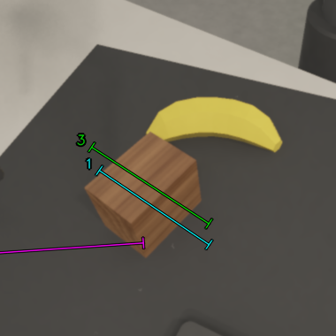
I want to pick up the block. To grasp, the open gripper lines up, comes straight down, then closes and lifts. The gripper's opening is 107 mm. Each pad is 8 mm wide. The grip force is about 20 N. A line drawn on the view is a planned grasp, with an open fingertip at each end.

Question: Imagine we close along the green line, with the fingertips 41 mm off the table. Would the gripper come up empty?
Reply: No.
